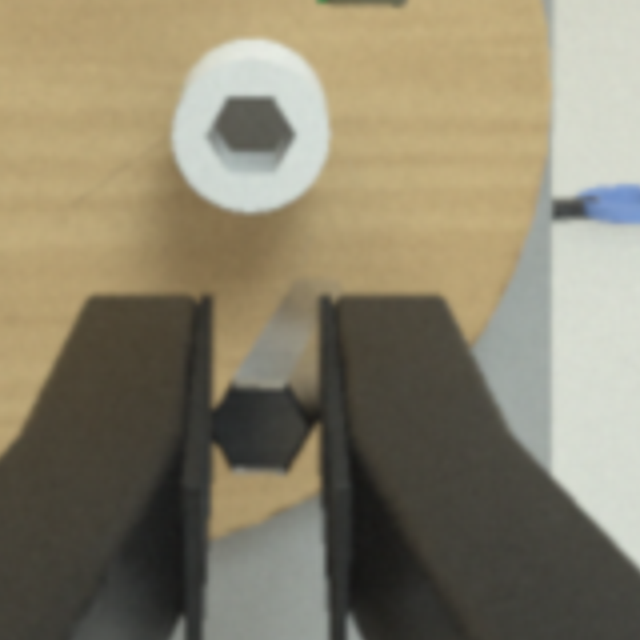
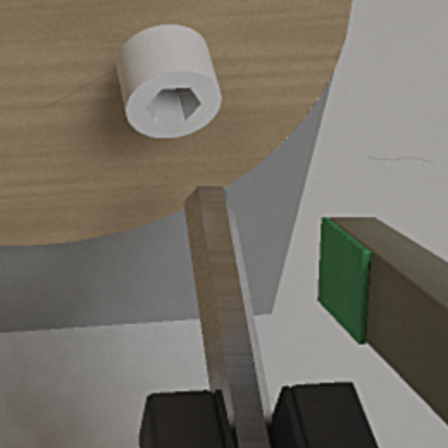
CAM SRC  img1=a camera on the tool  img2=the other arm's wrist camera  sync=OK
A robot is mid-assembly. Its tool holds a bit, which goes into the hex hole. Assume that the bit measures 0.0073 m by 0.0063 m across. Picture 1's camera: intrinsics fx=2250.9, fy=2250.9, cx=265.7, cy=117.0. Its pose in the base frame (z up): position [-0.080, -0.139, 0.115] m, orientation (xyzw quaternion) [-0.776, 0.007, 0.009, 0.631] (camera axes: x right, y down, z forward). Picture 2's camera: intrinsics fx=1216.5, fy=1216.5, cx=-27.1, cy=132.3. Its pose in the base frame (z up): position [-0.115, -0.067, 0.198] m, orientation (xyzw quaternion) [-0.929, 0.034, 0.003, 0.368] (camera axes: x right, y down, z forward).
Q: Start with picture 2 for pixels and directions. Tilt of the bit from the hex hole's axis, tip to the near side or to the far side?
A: far side
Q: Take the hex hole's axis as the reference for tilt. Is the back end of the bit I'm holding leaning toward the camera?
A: Yes.
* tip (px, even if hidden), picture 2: (207, 200)
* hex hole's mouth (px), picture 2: (173, 105)
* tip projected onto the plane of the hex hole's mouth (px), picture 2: (200, 170)
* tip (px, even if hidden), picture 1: (317, 314)
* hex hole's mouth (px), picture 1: (251, 135)
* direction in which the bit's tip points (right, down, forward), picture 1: [0.10, -0.07, 0.99]
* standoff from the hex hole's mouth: 0.0059 m
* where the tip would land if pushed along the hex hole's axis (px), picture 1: (315, 294)
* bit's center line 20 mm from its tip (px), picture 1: (296, 354)
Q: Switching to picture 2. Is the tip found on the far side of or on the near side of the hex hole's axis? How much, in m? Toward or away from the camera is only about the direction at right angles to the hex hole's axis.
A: 0.0155 m to the far side
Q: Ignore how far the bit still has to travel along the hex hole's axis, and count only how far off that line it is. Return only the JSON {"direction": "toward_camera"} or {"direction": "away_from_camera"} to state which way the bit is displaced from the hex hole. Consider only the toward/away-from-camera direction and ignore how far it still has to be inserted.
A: {"direction": "away_from_camera"}
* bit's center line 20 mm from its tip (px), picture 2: (223, 298)
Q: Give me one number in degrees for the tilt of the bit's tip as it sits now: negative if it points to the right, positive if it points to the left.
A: -3°
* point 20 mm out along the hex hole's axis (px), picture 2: (200, 213)
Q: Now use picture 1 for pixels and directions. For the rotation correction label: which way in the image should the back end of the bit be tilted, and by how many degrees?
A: Right, 6°
